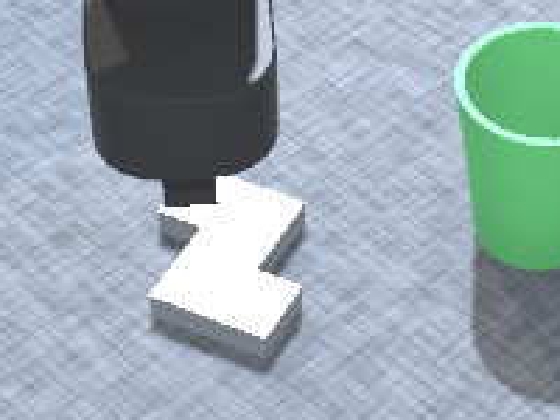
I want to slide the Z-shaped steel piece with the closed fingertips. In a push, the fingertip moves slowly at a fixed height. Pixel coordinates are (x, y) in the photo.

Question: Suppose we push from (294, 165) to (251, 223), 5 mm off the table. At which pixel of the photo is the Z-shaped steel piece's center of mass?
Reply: (229, 258)

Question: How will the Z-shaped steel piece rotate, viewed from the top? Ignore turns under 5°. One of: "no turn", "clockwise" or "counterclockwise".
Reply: no turn
